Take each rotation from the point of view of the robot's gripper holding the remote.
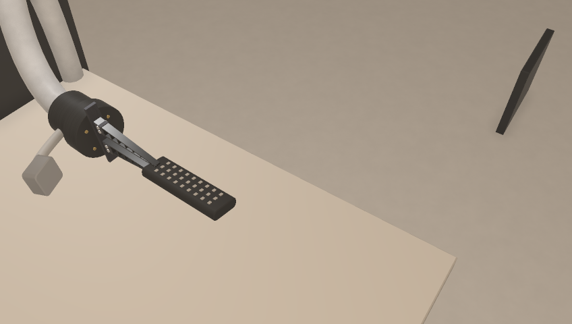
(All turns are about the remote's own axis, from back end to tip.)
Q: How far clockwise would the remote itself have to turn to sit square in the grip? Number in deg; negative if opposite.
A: 11.9

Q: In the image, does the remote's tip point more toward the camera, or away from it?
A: Toward
